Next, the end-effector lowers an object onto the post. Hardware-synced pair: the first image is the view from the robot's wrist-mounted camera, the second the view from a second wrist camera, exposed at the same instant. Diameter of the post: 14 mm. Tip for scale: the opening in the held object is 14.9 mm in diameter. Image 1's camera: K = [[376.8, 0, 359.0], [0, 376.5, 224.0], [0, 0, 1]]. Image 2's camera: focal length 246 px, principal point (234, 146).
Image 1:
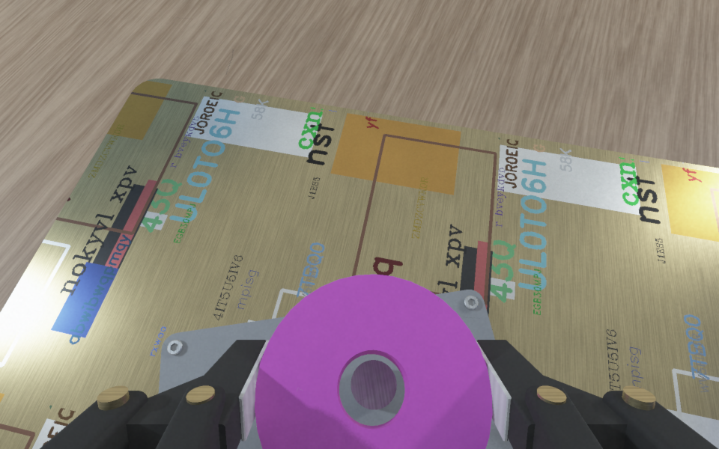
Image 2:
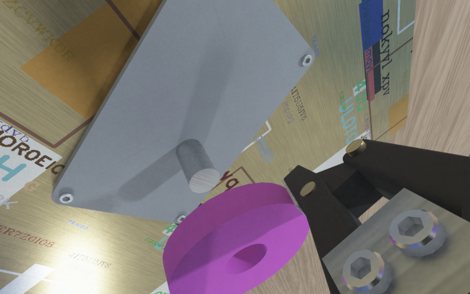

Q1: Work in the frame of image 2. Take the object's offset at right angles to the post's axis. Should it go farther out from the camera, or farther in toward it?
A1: Farther out from the camera, 2.2 mm.
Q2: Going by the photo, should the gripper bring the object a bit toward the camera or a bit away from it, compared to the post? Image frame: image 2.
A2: A bit away from the camera, 2.2 mm.
